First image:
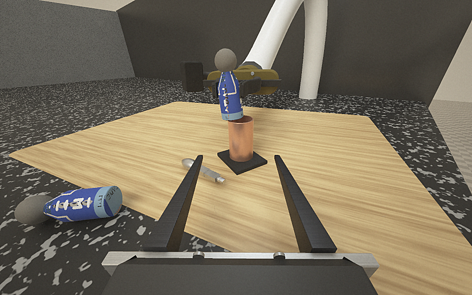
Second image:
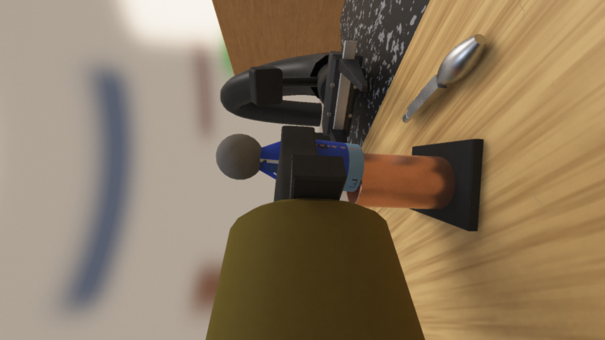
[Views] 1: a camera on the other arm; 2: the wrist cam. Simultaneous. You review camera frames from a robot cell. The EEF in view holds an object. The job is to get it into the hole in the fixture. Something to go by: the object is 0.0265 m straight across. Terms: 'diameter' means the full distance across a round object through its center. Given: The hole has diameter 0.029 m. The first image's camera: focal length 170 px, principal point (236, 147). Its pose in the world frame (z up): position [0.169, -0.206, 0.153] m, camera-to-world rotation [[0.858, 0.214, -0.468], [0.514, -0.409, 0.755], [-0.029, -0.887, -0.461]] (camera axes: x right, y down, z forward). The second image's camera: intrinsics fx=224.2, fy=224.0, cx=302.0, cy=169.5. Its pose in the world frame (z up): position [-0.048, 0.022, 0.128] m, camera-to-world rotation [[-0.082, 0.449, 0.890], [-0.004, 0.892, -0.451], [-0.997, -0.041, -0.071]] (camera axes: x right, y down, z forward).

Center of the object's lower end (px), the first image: (232, 117)
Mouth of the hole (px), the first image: (240, 118)
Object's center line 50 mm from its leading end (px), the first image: (227, 73)
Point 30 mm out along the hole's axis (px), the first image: (240, 93)
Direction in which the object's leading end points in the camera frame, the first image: [0.12, 0.90, 0.42]
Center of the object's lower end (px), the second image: (354, 168)
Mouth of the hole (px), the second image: (352, 179)
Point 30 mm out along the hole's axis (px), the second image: (301, 177)
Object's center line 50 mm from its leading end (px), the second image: (263, 159)
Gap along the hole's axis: 1.4 mm
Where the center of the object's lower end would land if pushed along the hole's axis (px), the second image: (356, 168)
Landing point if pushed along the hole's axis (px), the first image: (232, 118)
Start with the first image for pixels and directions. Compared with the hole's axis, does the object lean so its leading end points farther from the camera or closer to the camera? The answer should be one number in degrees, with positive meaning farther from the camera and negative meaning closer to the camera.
-2
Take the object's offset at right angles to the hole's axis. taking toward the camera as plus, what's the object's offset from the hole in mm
-2.8 mm
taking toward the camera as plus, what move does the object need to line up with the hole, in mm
+2.8 mm
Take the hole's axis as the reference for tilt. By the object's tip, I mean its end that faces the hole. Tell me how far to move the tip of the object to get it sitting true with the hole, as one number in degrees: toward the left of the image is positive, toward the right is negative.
5°
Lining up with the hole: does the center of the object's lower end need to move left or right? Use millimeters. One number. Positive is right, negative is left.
9.6
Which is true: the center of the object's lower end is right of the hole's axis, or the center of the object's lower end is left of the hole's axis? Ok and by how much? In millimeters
Left, 9.6 mm
